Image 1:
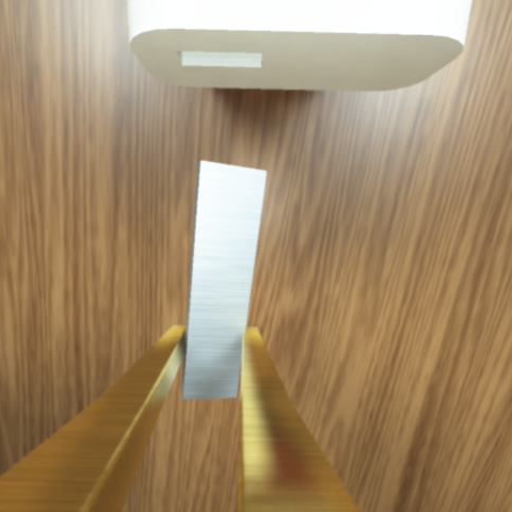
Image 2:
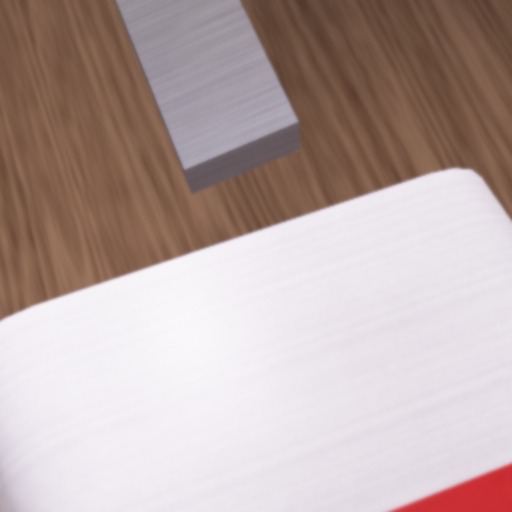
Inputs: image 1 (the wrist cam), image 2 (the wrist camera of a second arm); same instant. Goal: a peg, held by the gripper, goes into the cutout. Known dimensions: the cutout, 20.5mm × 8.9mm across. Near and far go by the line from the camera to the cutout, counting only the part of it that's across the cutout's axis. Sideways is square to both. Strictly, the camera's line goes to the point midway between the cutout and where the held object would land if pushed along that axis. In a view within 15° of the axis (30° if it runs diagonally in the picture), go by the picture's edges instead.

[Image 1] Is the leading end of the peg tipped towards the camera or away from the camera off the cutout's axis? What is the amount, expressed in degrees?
towards, 1°
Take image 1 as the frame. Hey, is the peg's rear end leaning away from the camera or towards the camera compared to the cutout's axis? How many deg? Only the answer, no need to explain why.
away, 1°
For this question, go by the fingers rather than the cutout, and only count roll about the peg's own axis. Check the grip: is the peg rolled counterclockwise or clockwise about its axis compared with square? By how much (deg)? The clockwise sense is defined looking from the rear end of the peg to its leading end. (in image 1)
clockwise, 16°
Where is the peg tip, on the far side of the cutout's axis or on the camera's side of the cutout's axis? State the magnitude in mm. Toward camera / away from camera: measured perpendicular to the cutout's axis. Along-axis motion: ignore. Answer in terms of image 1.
far side, 1.9 mm
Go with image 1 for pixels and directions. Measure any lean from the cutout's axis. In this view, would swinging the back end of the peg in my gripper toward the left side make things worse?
Yes
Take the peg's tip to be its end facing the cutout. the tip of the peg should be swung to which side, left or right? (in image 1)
left
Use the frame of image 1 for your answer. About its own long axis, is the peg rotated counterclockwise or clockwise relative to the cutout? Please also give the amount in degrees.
clockwise, 16°
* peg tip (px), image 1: (231, 166)
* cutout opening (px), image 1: (220, 59)
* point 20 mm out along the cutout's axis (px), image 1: (220, 148)
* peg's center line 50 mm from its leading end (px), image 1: (214, 335)
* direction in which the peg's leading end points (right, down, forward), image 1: [0.12, -0.94, -0.32]
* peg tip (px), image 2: (243, 159)
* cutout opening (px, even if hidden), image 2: (337, 269)
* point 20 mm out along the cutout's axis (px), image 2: (275, 165)
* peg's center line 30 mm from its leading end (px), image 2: (183, 23)
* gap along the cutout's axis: 24.2 mm
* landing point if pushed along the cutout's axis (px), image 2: (315, 284)
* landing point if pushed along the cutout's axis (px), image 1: (232, 63)
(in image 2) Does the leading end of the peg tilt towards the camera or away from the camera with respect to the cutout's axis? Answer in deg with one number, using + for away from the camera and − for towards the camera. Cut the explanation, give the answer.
-4
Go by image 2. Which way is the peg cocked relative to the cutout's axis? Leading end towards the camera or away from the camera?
towards
